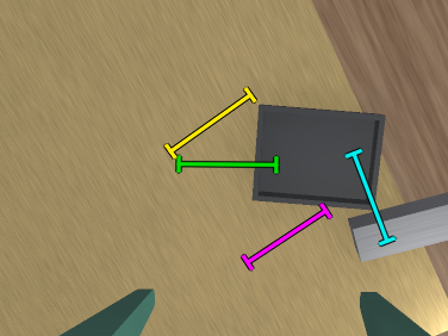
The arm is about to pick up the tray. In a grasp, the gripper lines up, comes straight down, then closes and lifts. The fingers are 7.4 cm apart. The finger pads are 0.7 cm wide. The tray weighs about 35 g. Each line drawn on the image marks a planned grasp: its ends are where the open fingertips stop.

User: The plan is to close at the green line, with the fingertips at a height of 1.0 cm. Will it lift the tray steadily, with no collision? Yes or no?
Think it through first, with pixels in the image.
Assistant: Open fingertips: (178, 163) and (276, 164)
Way in: clear.
The fingers overlap it by 0.9 cm from their tips.
Width at the pads: 0.4 cm
Once gripped, the pads press on it head-on.
Weight: about 35 g
Center of mass: (316, 156), 4.5 cm horizontally from the middle of where it's gripped
The pads can hold that.
Answer: Yes
